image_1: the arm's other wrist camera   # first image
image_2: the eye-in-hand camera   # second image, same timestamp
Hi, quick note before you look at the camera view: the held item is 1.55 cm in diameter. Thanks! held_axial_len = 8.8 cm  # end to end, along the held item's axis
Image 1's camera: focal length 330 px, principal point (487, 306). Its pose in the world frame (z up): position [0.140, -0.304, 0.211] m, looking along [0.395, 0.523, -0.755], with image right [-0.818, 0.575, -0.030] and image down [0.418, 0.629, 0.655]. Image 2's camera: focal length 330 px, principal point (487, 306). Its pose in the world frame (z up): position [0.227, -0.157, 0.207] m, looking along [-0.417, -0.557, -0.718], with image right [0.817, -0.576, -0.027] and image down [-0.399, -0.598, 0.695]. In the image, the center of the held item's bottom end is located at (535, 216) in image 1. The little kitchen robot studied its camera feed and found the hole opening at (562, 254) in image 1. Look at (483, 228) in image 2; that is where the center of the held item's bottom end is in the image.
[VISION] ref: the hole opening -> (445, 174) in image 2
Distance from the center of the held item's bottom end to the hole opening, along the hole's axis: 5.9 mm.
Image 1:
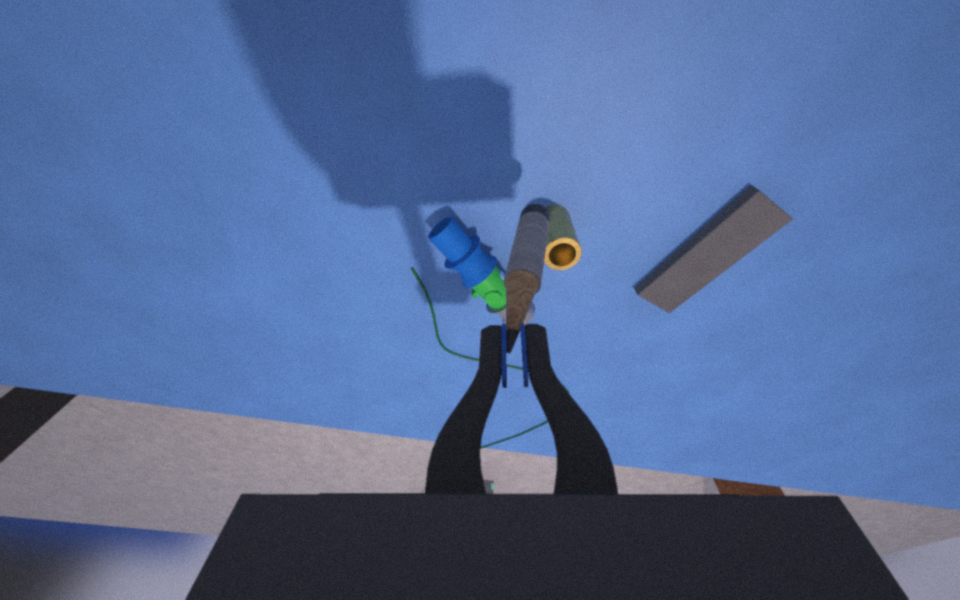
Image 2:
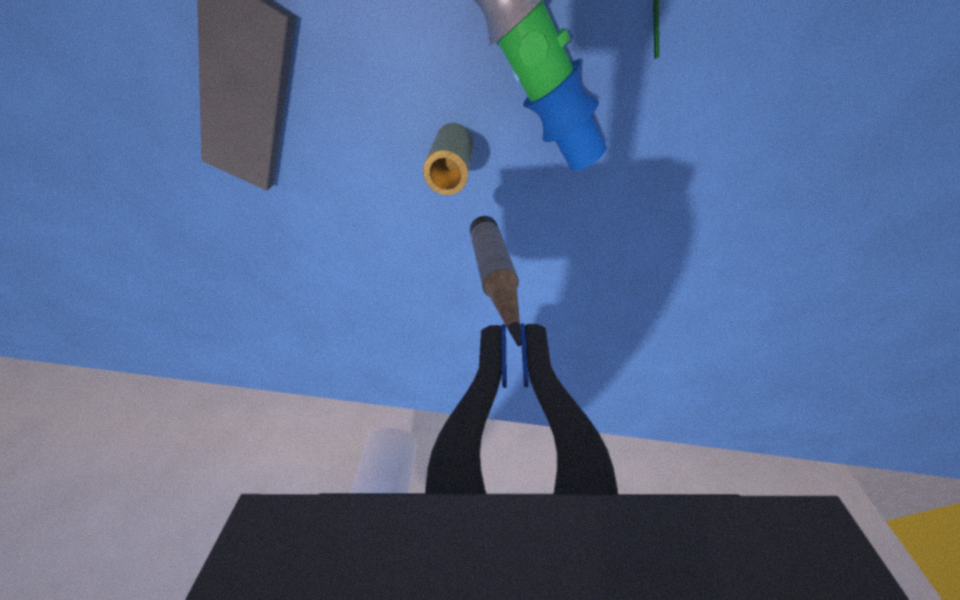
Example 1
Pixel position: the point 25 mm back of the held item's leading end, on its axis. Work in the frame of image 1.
(529, 244)
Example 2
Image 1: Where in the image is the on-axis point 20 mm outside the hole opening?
(567, 274)
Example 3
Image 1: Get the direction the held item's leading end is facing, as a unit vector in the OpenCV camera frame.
[0.20, -0.71, 0.68]
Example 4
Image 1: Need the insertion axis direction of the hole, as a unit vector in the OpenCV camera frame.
[0.03, -0.66, 0.75]
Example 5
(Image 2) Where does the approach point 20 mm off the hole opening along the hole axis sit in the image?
(440, 192)
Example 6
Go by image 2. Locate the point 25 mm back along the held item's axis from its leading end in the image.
(490, 251)
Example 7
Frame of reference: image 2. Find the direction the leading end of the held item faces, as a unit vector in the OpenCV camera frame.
[-0.14, -0.62, 0.77]
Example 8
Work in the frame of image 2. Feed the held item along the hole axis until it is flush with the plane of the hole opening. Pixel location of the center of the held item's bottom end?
(483, 222)
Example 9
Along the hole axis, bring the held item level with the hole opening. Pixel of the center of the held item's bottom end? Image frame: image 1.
(534, 211)
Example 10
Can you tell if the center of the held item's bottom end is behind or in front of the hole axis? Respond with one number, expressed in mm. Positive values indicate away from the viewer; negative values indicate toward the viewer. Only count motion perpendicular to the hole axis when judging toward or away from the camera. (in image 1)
-31.2
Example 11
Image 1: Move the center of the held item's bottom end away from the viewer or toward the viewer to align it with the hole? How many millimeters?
31.2 mm away
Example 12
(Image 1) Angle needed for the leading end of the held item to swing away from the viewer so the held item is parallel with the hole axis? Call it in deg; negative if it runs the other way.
2
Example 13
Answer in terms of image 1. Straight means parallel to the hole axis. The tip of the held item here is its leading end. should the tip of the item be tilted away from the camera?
yes
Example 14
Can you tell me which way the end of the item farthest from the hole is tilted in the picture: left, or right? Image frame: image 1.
Left
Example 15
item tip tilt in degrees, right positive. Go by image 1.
11
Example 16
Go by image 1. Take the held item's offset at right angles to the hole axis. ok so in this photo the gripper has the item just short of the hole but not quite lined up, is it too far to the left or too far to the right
too far to the left
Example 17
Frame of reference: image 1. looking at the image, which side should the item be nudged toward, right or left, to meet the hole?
right
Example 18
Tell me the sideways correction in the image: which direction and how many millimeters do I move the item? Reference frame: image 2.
Left, 23.7 mm
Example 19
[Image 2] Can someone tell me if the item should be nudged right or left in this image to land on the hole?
It should be nudged left.
